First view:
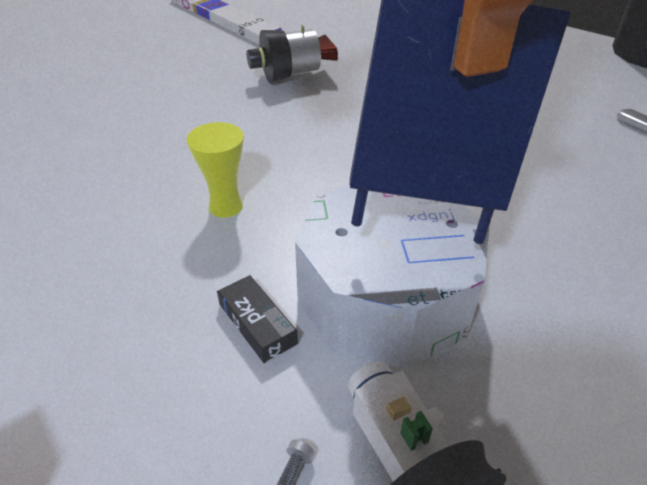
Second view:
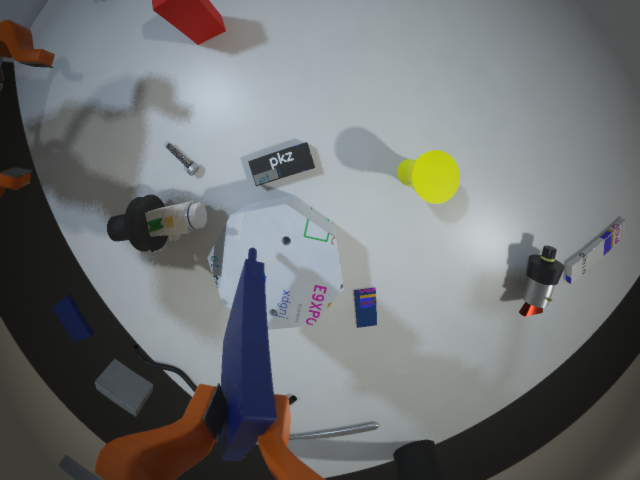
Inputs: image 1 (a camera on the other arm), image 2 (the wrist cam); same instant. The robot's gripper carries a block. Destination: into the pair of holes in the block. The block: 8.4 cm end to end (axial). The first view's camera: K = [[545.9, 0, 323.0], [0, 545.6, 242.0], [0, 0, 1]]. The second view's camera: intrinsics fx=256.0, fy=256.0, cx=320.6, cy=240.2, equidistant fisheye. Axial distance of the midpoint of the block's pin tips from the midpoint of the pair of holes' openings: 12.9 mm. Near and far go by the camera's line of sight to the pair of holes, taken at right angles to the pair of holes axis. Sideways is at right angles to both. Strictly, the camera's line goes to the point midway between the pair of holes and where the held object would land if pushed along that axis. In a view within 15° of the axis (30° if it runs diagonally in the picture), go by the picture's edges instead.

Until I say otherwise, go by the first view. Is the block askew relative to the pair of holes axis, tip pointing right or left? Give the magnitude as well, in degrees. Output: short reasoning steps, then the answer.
Tip at [417, 233]
50 mm back along its center line: [450, 102]
If it were straight, that would be at [436, 117]
The difference has a component of 12.5 px right
At about 3.09 px/mm, that's 12.5 / 3.09 = 4.0 mm
Its back end leans asin(4.0 / 50) = 5° that way, so its tip points left
=> 5 degrees left
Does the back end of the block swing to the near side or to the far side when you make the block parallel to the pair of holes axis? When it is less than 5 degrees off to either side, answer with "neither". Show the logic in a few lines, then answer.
If it were straight, the block would be seen about 48° from end-on
It's seen about 67° from end-on
Its back end leans 67 - 48 = 19° to the far side, so its tip points to the near side
=> Near side
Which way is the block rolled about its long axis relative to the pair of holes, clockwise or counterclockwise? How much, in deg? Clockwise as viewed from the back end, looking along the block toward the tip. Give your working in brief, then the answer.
Across its tip, its midline runs from [350, 224] to [483, 243]
Matched to the pair of holes, that would run from [351, 228] to [479, 238]
So it's rolled about 9° clockwise
=> 9 degrees clockwise
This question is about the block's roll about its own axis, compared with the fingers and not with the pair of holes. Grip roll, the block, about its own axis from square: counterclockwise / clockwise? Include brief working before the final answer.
Across its tip, its midline runs from [350, 224] to [483, 243]
Square in the fingers, that would run from [357, 236] to [472, 231]
So it's rolled about 24° clockwise
=> Clockwise
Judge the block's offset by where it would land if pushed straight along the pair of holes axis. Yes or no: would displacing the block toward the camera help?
No
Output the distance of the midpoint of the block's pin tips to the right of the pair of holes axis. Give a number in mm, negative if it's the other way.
8.2
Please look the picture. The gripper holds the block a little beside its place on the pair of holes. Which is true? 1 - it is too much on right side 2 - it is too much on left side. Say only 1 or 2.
1
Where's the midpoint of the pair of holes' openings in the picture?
[397, 227]
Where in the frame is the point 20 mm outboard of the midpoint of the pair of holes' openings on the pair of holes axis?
[402, 190]
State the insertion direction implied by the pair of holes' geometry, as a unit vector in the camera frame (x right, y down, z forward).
[0.00, 0.73, 0.69]
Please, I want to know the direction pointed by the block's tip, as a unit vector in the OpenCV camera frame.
[-0.15, 0.88, 0.44]
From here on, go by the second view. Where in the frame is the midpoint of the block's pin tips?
[241, 286]
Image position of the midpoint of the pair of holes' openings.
[278, 279]
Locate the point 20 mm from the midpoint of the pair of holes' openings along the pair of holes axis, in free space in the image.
[272, 296]
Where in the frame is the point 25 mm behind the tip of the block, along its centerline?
[239, 320]
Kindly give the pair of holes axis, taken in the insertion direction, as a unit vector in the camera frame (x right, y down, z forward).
[0.02, -0.30, 0.95]
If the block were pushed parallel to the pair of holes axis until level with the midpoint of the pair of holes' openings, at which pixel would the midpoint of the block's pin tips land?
[248, 276]
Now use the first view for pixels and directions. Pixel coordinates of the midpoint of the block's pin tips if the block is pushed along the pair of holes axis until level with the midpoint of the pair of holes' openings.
[413, 257]
